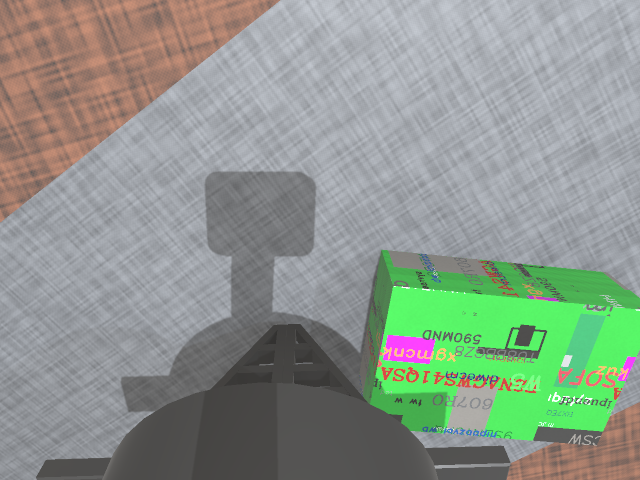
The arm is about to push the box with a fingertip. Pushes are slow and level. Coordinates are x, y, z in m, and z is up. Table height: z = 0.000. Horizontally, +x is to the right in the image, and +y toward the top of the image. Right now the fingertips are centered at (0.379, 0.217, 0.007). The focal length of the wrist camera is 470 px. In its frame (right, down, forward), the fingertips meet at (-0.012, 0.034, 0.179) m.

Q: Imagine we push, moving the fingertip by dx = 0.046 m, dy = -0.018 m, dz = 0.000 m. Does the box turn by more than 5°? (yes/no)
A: yes
